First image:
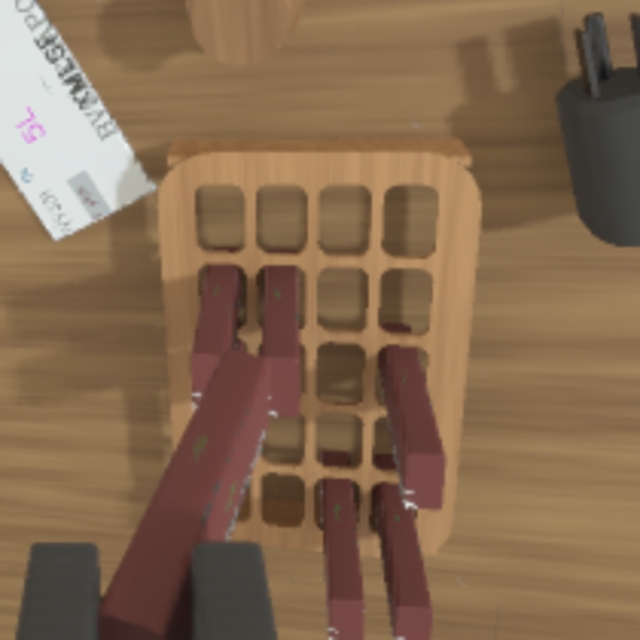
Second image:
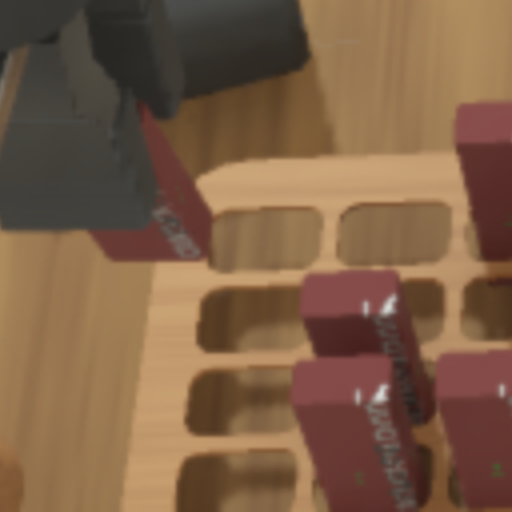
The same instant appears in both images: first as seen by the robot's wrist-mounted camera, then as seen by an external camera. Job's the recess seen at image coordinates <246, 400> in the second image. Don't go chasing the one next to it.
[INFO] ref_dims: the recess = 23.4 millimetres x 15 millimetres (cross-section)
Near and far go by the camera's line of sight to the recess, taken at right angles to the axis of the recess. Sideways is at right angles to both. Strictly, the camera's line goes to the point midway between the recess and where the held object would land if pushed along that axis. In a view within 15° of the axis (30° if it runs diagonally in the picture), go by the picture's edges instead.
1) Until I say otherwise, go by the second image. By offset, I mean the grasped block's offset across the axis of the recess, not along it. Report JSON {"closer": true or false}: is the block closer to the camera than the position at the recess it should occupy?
{"closer": true}

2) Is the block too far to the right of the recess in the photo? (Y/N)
N

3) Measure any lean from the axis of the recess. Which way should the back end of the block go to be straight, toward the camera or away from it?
Away from the camera, by 11°.
